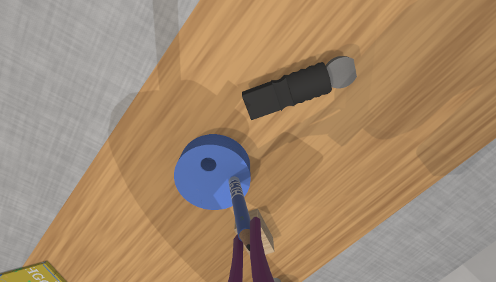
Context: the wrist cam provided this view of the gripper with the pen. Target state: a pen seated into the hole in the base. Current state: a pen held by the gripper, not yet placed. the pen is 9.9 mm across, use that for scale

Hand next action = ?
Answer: Tilt the pen's tail end 6 degrees to the left and 11 degrees away from the viewer, pivoting on its leading end. Shift the pen 24.3 mm to the left and 11.5 mm toward the viewer. Then push it straight in.

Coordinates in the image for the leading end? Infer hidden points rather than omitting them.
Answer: (234, 181)

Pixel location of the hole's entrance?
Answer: (208, 164)

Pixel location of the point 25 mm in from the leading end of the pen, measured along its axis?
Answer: (236, 193)

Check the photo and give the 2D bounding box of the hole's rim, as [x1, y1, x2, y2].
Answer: [200, 158, 216, 171]

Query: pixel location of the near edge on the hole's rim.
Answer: (209, 158)

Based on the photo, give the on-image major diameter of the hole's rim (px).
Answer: 16

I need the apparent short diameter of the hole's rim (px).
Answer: 13

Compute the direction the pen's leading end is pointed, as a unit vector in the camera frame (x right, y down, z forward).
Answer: [-0.14, -0.27, 0.95]

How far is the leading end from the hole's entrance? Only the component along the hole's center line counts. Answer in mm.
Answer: 1.0 mm

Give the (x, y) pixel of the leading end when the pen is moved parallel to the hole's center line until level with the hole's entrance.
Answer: (234, 180)

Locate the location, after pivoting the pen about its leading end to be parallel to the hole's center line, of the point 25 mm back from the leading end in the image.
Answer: (232, 198)
